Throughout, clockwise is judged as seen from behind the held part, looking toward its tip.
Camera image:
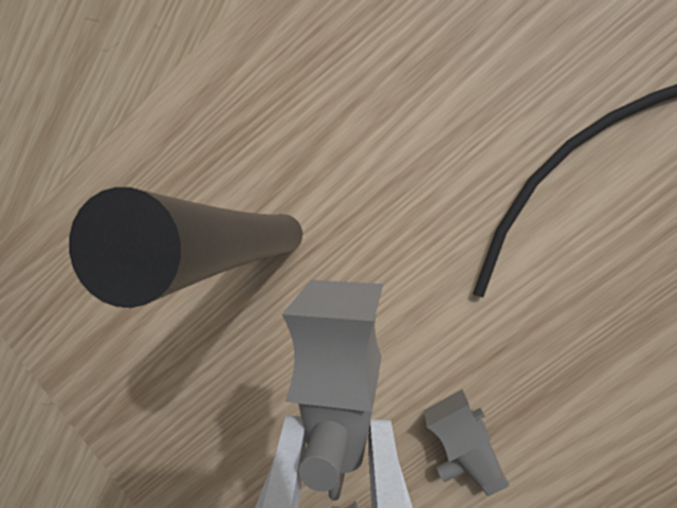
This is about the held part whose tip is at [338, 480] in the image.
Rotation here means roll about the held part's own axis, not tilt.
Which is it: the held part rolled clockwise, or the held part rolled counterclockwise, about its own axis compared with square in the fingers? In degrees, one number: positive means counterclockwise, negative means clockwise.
-9
